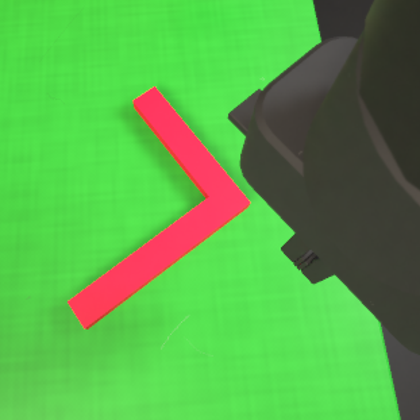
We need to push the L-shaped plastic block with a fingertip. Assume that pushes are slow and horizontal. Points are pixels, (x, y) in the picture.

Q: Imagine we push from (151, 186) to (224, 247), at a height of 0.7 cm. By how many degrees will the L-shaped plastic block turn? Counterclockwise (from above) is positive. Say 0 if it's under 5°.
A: 0
